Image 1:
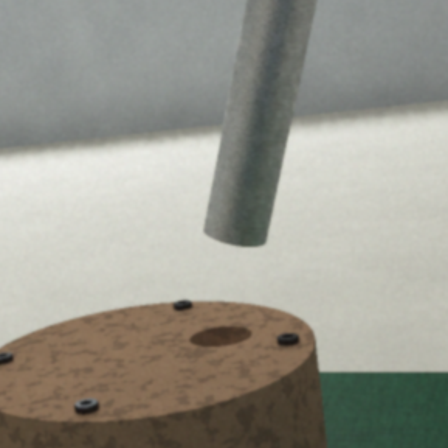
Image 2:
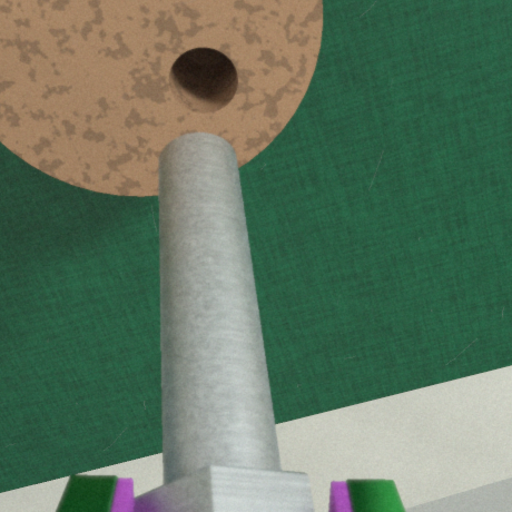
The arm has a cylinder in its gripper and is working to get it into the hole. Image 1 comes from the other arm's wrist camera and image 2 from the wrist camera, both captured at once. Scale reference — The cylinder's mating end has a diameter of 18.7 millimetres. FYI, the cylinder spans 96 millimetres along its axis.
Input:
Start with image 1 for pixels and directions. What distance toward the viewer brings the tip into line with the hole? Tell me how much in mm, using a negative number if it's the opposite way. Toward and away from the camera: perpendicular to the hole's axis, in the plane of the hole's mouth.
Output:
-6.3
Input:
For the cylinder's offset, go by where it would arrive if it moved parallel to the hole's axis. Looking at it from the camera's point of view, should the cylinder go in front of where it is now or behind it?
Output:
behind
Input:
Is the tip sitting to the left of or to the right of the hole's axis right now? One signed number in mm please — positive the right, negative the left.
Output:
7.8
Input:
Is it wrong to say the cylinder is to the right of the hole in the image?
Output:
No
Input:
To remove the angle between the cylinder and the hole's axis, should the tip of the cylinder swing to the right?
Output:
Yes
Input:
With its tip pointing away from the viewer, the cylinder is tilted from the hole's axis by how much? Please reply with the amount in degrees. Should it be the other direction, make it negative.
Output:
6
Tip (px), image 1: (234, 235)
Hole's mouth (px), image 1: (220, 336)
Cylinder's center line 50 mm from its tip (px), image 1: (268, 66)
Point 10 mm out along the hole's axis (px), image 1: (216, 304)
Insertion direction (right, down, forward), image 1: [0.14, 0.97, 0.19]
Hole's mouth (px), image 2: (203, 80)
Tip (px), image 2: (197, 162)
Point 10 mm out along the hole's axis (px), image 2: (202, 92)
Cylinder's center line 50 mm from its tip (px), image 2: (212, 346)
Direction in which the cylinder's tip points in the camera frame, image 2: [-0.09, -0.66, 0.75]
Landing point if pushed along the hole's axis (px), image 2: (201, 114)
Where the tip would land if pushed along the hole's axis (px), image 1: (247, 340)
